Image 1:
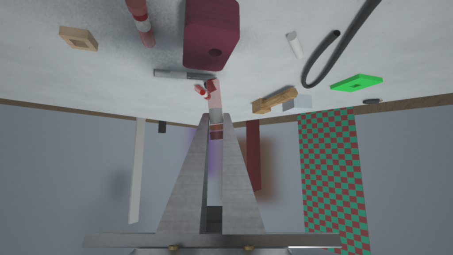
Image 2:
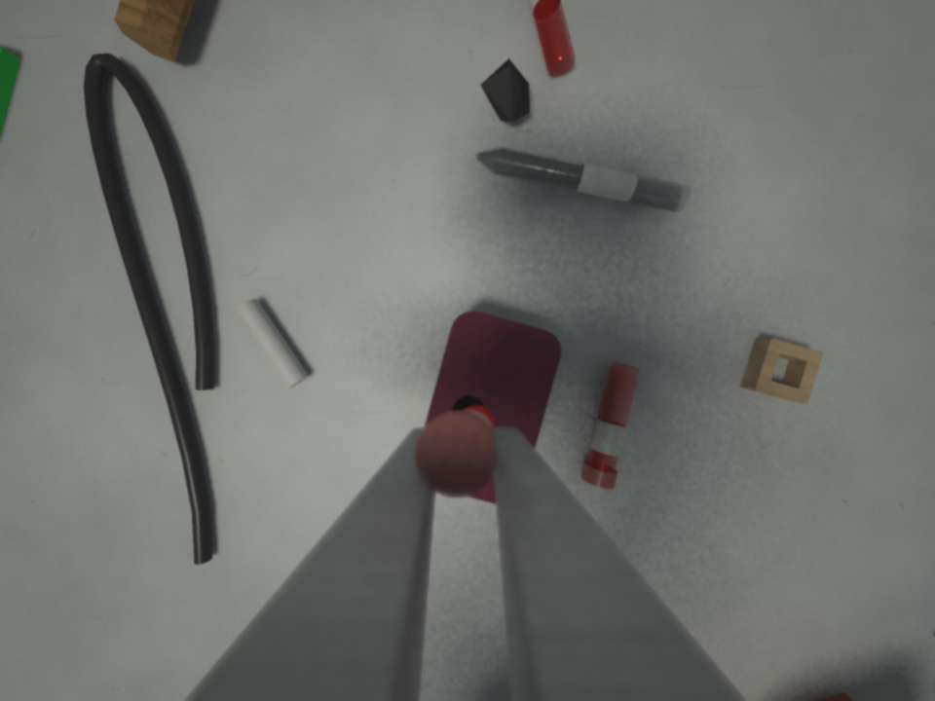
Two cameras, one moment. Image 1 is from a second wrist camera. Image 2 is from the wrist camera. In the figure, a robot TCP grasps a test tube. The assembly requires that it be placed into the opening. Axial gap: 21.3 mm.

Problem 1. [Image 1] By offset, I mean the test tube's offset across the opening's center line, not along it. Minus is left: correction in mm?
1.6 mm
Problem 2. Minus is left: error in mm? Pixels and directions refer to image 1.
-1.6 mm
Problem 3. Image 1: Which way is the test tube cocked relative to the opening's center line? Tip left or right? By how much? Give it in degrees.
6 deg left
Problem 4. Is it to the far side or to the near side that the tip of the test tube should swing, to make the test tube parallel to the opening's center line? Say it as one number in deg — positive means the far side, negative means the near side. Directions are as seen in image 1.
7
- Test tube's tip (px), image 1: [212, 80]
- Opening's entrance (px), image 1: [215, 52]
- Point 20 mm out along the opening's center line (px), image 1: [214, 78]
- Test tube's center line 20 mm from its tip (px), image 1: [215, 107]
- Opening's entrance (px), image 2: [468, 411]
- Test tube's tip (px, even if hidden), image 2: [476, 424]
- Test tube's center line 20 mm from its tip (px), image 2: [469, 434]
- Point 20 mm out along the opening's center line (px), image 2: [469, 426]
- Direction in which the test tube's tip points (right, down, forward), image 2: [0.10, 0.09, 0.99]
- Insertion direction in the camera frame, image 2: [0.00, -0.03, 1.00]
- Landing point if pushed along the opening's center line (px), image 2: [474, 408]
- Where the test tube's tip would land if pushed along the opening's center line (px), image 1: [213, 53]
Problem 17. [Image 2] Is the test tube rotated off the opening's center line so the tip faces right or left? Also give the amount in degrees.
5 deg right
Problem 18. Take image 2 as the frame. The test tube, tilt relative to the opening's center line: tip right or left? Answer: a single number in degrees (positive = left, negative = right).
-5
